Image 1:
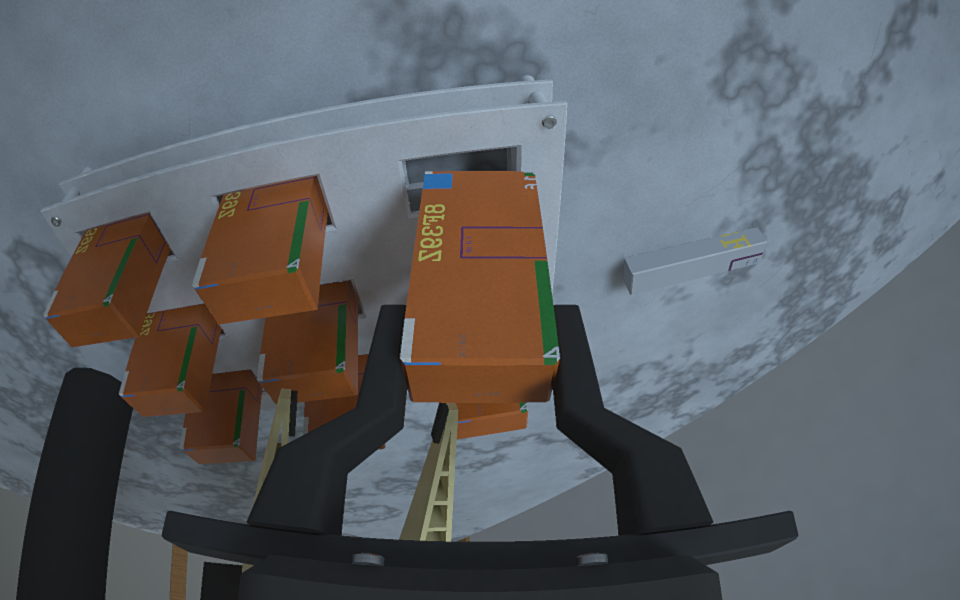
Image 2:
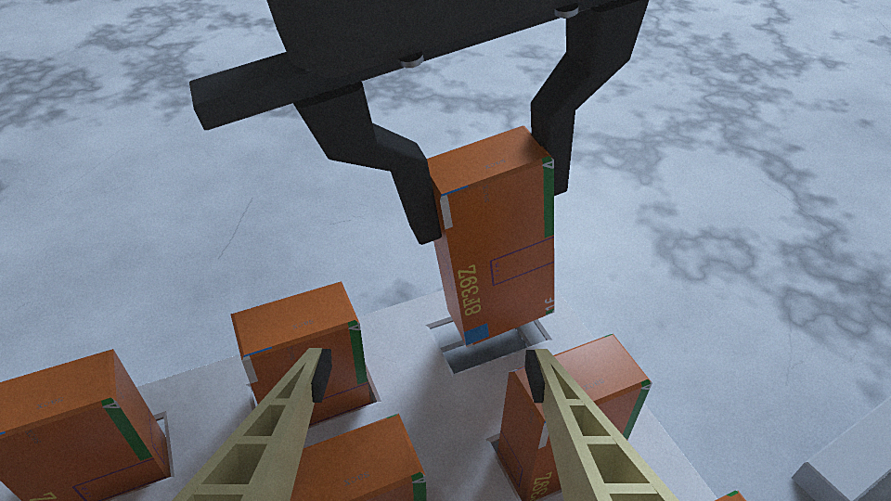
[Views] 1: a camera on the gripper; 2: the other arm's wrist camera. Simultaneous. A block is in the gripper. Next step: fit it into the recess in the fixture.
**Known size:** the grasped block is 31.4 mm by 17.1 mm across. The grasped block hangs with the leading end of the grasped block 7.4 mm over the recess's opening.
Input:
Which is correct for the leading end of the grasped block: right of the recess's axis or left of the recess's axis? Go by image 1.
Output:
Right
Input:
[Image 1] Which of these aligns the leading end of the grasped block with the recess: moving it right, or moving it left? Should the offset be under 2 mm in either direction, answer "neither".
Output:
Left
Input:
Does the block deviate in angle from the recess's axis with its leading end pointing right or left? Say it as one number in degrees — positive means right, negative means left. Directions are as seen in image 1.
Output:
8.4
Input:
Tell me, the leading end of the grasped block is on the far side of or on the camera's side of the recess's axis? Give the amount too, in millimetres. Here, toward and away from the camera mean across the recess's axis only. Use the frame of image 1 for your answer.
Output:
0 mm
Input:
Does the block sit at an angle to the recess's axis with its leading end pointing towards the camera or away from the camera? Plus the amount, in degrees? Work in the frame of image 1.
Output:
Away, 1.8 degrees
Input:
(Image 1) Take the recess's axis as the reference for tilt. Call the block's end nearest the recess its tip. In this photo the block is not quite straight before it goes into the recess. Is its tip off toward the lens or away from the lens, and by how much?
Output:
Away from the lens, 1.8°
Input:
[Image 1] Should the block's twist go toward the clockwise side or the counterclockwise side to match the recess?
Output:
counterclockwise
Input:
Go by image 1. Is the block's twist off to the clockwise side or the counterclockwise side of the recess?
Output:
clockwise
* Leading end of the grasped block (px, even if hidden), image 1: [479, 192]
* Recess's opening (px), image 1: [462, 182]
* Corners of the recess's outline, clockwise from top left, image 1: [401, 162], [517, 148], [517, 201], [411, 215]
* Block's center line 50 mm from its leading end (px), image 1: [479, 324]
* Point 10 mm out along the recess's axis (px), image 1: [466, 201]
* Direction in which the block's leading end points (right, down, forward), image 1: [0.00, -0.75, 0.66]
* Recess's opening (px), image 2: [488, 332]
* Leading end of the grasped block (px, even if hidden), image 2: [500, 312]
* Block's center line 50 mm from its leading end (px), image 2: [488, 203]
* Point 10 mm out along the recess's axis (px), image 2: [490, 313]
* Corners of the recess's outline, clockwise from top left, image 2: [429, 326], [518, 296], [547, 338], [454, 372]
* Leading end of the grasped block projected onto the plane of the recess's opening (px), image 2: [498, 326]
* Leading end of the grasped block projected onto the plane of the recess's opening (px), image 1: [476, 178]
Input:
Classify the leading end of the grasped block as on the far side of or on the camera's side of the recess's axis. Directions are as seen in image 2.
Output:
Far side
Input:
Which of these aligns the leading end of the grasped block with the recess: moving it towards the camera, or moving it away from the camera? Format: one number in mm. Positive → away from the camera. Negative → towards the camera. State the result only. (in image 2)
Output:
-3
